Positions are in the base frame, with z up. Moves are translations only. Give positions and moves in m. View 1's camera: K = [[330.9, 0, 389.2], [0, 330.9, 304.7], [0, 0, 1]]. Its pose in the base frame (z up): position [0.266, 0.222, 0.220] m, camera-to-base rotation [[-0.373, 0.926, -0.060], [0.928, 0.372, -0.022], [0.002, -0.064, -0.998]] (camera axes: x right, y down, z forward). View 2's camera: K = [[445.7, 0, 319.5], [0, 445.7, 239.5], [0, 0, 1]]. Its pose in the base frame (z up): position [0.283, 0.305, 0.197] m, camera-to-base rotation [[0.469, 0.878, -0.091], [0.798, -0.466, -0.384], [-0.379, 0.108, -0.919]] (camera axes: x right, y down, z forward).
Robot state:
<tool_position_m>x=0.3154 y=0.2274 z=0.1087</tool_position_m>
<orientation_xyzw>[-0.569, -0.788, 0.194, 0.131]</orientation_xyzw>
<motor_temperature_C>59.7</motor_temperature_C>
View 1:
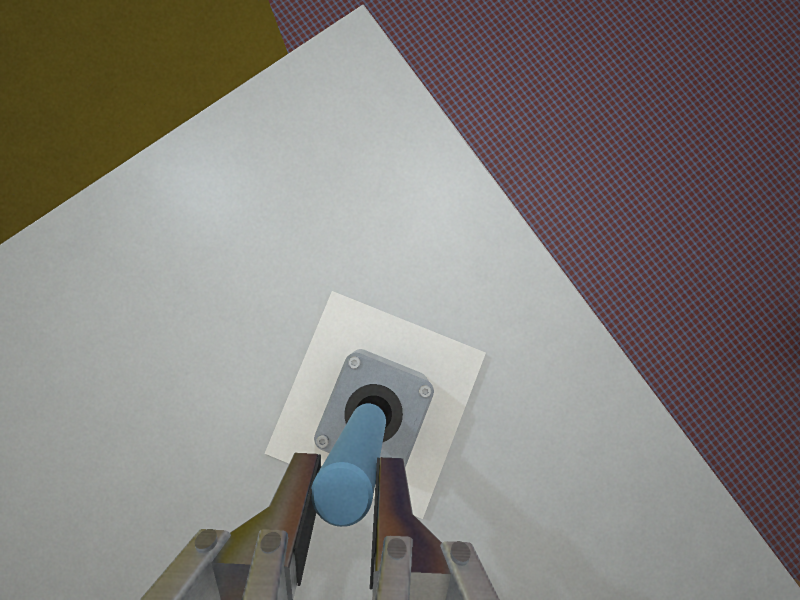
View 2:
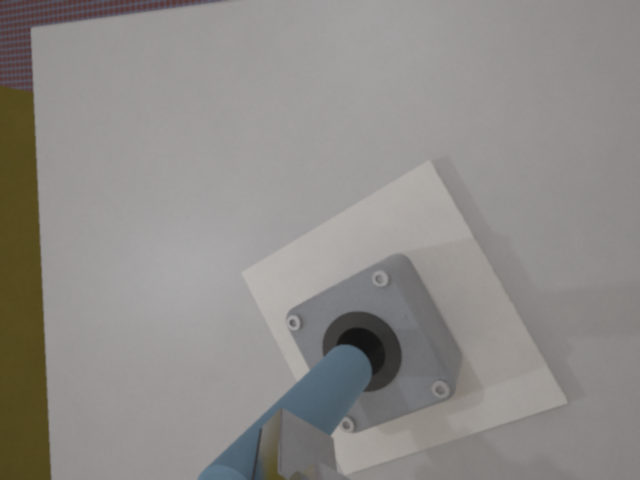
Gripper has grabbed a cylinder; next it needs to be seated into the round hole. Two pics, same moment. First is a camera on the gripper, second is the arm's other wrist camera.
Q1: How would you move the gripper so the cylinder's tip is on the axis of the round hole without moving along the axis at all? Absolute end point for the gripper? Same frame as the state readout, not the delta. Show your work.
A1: Now at x=0.3154 y=0.2274 z=0.1087
Move by x=-0.0012 y=0.0016 z=0.0000
x: 0.3154 - 0.0012 = 0.3142
y: 0.2274 + 0.0016 = 0.2290
z: 0.1087 + 0.0000 = 0.1087
Final answer: x=0.3142 y=0.2290 z=0.1087
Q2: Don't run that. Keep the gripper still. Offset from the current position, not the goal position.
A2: x=0.0000 y=0.0000 z=0.0000
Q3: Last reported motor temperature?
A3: 59.7 C
